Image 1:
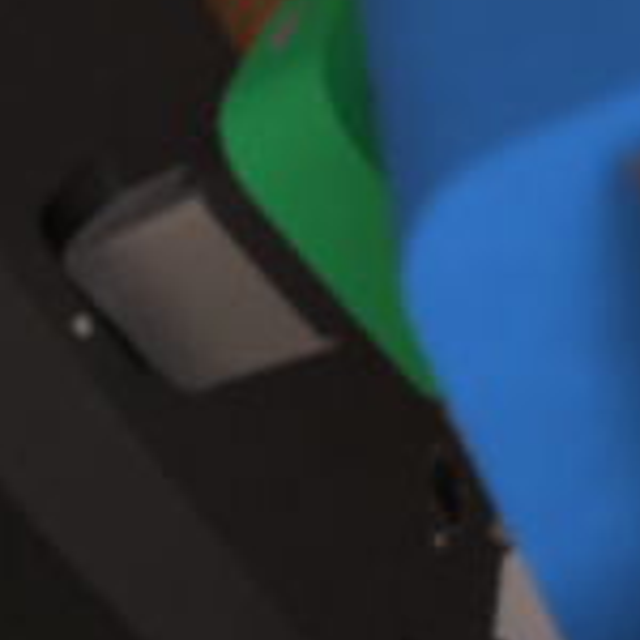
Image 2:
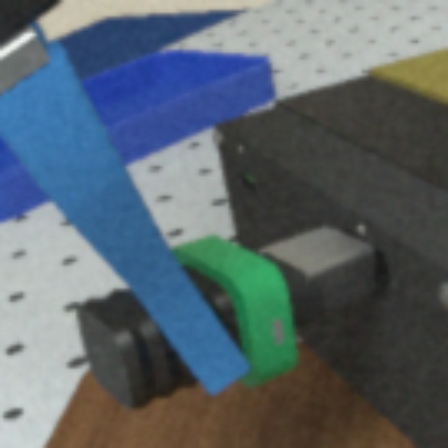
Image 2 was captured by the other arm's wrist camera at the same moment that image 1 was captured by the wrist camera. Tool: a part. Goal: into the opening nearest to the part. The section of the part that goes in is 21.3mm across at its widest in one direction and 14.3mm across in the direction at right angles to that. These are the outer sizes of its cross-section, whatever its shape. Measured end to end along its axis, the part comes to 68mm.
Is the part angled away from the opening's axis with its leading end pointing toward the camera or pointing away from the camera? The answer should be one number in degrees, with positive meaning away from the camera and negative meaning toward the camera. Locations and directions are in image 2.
11
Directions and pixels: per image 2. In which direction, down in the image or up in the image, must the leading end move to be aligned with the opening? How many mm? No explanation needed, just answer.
down, 3 mm
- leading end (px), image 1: (146, 287)
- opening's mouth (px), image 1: (116, 257)
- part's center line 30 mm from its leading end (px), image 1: (372, 195)
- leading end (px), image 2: (352, 261)
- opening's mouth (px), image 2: (369, 269)
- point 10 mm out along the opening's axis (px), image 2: (333, 283)
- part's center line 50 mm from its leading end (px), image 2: (173, 330)
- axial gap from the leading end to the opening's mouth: 3 mm
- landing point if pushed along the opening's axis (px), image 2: (362, 258)
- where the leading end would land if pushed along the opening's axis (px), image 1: (125, 292)
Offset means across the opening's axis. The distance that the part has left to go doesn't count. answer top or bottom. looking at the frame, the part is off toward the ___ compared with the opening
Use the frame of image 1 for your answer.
bottom
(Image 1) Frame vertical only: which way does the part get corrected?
Toward the top
